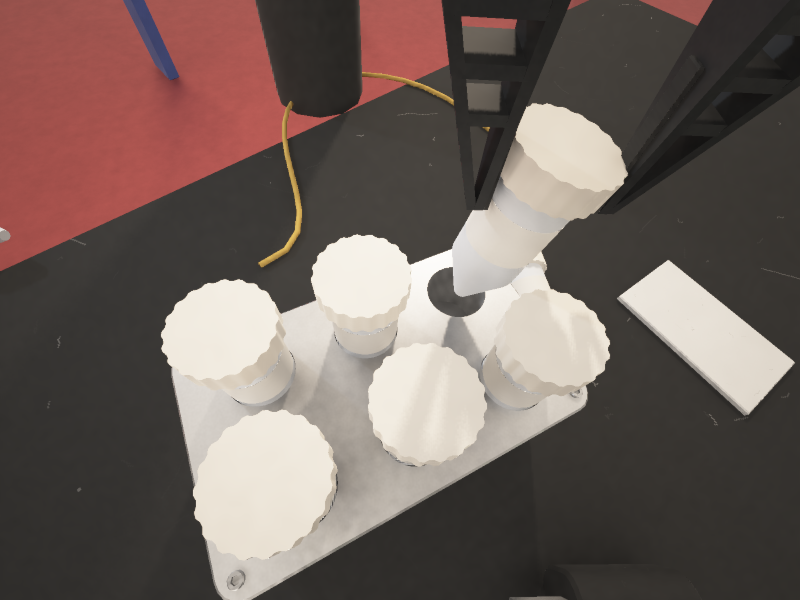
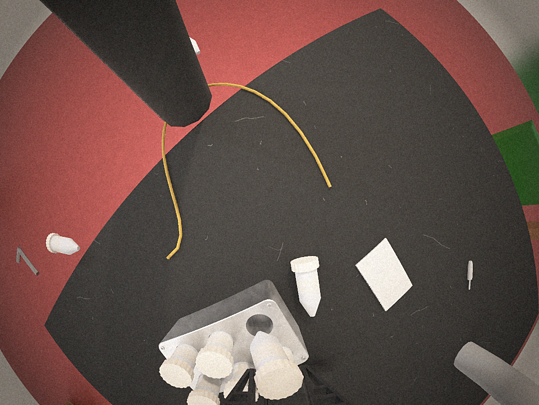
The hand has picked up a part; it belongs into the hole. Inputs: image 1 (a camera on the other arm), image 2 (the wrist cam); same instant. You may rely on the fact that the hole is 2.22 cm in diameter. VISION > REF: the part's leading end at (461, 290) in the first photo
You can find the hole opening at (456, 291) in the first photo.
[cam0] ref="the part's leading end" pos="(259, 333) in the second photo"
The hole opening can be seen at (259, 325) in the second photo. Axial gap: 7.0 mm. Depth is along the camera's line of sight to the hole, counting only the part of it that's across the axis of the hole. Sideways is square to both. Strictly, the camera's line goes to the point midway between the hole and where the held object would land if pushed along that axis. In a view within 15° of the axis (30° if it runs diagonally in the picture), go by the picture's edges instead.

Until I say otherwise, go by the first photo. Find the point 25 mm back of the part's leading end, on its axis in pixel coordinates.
(492, 247)
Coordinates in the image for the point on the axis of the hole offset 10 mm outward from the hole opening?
(461, 276)
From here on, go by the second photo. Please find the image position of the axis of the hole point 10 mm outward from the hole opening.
(259, 331)
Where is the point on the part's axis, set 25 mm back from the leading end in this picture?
(266, 350)
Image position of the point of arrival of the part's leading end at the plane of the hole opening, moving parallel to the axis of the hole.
(259, 329)
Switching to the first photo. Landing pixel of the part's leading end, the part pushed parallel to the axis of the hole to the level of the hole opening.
(457, 299)
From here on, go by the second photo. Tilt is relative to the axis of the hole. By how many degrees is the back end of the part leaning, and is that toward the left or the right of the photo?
11°, toward the right.
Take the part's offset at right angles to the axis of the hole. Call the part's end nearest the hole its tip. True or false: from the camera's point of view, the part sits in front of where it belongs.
False
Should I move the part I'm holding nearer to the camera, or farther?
I should move it nearer.
